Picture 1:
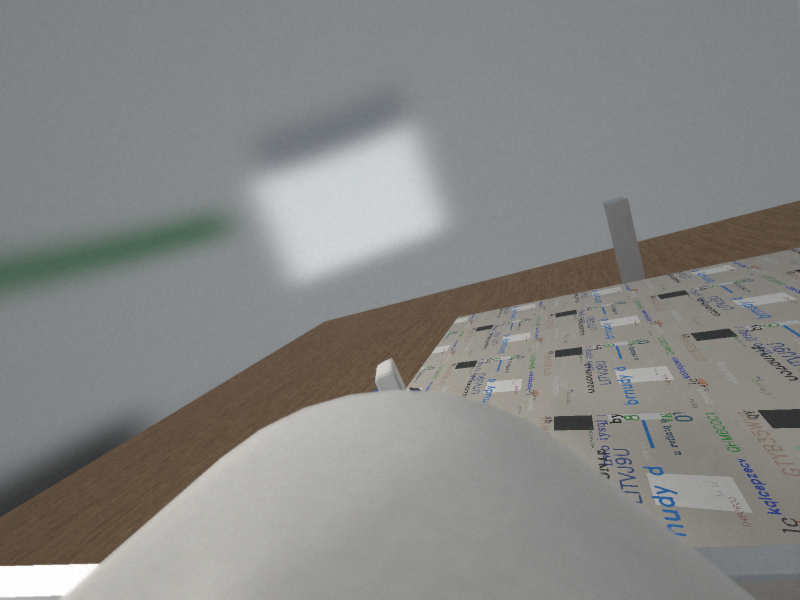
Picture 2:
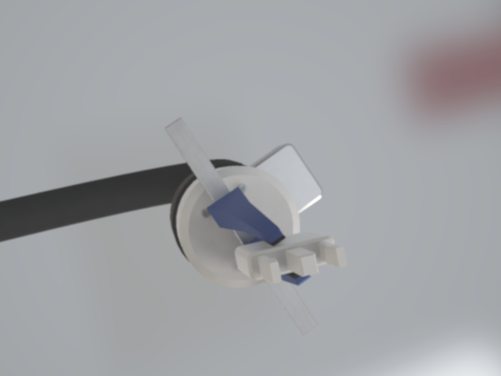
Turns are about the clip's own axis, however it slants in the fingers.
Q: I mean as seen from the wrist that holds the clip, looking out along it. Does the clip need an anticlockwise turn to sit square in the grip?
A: no
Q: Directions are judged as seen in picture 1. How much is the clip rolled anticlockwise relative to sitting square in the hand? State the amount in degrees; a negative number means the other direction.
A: 22.8
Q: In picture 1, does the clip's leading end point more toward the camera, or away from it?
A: away
